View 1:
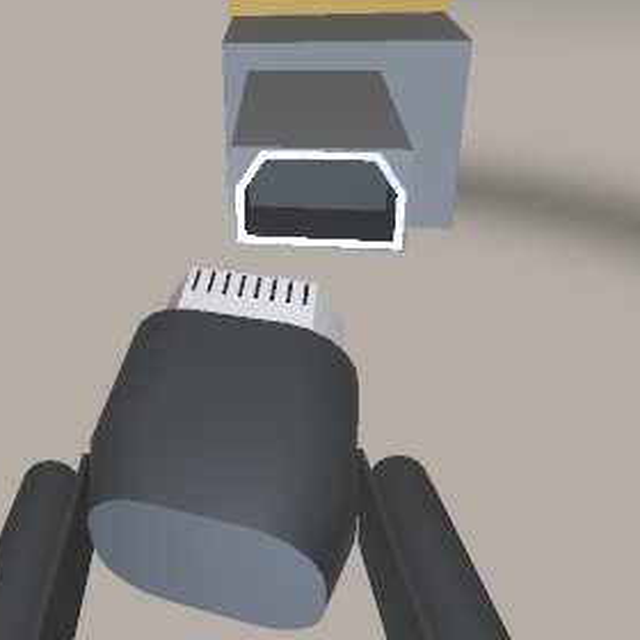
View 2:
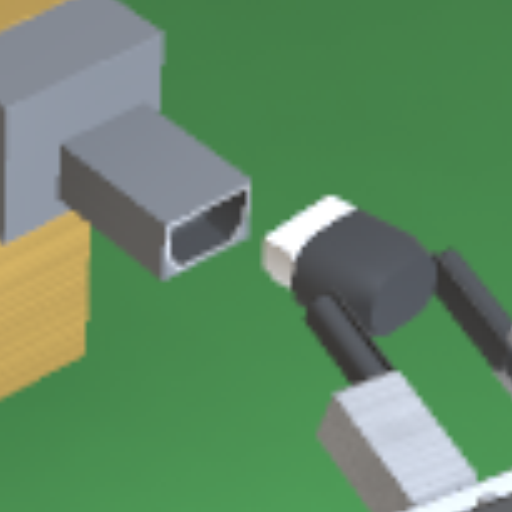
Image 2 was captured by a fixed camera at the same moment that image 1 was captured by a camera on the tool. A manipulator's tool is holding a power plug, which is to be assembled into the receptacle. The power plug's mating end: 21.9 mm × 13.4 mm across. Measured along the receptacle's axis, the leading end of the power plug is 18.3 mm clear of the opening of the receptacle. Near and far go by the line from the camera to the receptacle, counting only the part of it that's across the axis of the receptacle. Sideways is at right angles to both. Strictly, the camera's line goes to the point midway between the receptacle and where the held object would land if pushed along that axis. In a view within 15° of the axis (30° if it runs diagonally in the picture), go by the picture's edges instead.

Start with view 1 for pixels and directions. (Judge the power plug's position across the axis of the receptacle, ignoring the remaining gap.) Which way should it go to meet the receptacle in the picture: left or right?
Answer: Right
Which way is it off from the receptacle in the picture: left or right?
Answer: Left
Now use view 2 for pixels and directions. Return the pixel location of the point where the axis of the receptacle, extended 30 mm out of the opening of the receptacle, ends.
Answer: (304, 304)
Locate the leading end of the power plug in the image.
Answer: (296, 240)
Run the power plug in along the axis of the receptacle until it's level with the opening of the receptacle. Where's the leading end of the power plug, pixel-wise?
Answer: (237, 196)
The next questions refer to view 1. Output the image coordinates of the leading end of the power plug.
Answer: (254, 313)
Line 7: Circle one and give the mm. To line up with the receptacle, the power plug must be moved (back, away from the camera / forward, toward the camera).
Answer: Forward, toward the camera, 6.1 mm
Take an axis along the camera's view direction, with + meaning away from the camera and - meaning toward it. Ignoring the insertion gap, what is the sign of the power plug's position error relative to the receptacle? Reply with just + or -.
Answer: +
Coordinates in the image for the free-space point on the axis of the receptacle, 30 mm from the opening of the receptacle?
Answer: (329, 350)
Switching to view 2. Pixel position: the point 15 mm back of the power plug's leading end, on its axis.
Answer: (351, 268)
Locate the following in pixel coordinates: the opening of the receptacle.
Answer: (207, 231)
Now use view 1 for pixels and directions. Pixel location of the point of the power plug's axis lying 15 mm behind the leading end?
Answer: (232, 421)
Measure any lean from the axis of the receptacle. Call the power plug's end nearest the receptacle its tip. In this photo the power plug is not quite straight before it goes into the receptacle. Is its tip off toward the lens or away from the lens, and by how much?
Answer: Toward the lens, 6°
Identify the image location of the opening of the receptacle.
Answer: (318, 199)
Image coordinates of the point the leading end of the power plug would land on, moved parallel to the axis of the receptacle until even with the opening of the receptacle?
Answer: (261, 231)
